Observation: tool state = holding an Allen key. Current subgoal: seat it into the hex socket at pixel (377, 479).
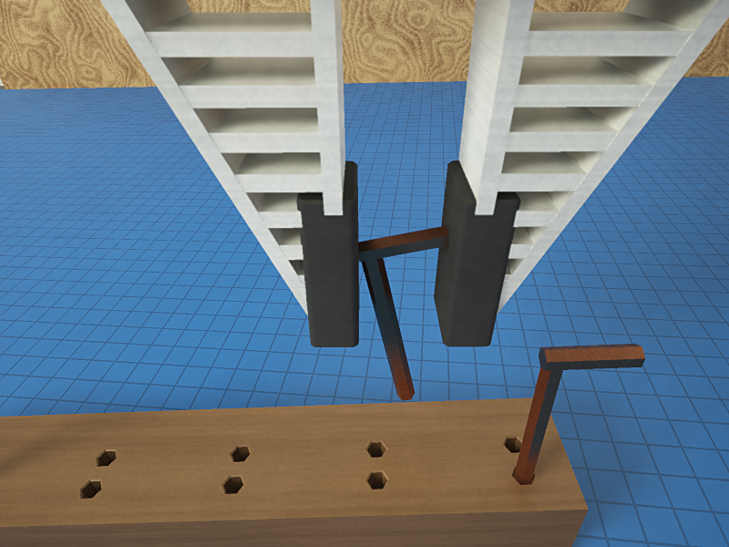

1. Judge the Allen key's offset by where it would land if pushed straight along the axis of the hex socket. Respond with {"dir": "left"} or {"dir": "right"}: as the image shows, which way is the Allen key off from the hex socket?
{"dir": "right"}
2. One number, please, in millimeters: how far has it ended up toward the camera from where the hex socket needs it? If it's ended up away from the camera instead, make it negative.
-15.5 mm
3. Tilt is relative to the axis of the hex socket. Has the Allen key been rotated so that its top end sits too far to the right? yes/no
no
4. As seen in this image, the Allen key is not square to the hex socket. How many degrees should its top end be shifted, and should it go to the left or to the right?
10 degrees, to the right
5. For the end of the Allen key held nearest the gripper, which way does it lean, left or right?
left
